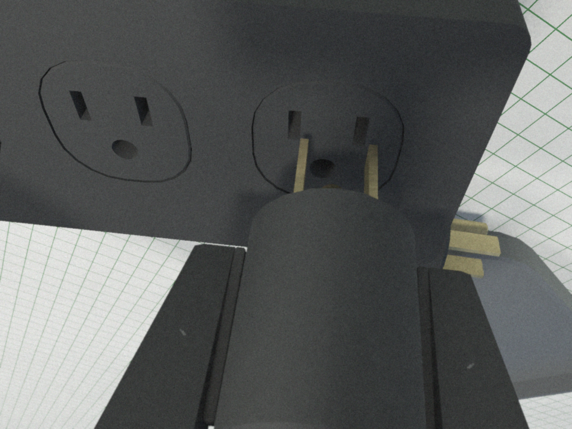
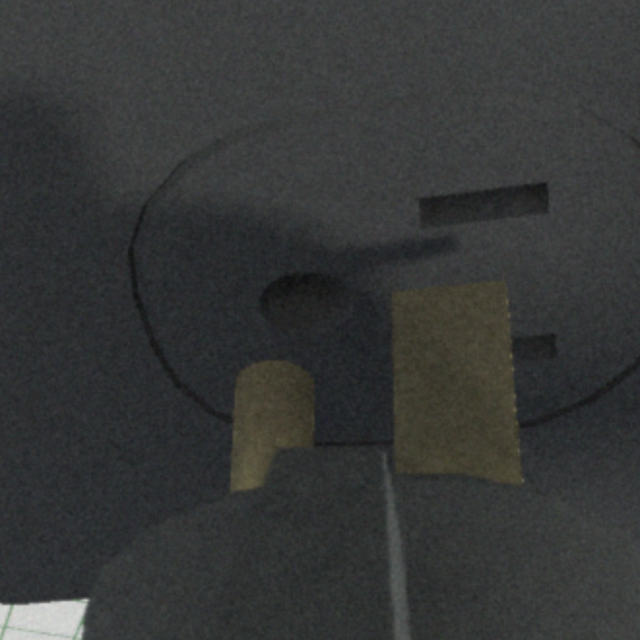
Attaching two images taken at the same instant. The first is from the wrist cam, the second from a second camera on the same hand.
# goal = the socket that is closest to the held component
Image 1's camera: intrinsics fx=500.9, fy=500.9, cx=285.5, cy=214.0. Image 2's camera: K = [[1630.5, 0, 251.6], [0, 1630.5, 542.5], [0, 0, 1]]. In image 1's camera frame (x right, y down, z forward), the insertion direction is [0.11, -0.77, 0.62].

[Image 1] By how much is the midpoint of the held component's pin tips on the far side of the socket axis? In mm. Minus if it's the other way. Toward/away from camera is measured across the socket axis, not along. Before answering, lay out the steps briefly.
Image 1: tip at (334, 170), socket at (325, 148)
Image 2: tip at (372, 370), socket at (403, 293)
Let g be the gap along the axis, d the offset away from image 1's camera, and s the offset to the right in image 1
s ≈ 2.2 mm
In image 1 it looks 4.2 mm out along the axis: 0.69 g + 0.73 d - 0.01 s = 4.2
In image 2 it looks -2.1 mm across the axis (right is positive): -0.99 d + 0.1 s = -2.1
Solving: g = 3.6 mm, d = 2.3 mm
Final answer: 2.3
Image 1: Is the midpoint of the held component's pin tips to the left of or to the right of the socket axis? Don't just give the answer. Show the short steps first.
Tip at (334, 170), socket at (325, 148)
Gap along the axis ≈ 3.7 mm
Pushed straight in, it lands at (335, 157)
Its miss has a component of 11.2 px right
Scale that way ≈ 5.0 px/mm
Offset = 11.2 / 5.0 = 2.2 mm
Final answer: Right
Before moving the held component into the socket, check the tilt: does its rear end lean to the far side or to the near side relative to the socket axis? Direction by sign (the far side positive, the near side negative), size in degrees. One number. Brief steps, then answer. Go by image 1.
If it were straight, the held component would be seen about 46° from end-on
It's seen about 47° from end-on
Its rear end leans 47 - 46 = 1° to the far side, so its tip points to the near side
Final answer: 1
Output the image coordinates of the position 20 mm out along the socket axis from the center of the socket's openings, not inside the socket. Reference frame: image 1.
(317, 227)
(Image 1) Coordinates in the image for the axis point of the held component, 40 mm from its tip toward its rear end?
(322, 367)
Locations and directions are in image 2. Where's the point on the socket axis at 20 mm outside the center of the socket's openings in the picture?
(418, 576)
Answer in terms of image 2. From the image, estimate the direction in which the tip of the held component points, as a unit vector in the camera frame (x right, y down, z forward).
[0.03, -0.84, 0.55]
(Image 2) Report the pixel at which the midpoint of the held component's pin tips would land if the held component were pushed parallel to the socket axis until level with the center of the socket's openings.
(370, 323)
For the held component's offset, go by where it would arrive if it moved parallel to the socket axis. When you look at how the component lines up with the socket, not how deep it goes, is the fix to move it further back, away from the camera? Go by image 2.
No
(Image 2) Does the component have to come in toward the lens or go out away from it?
in
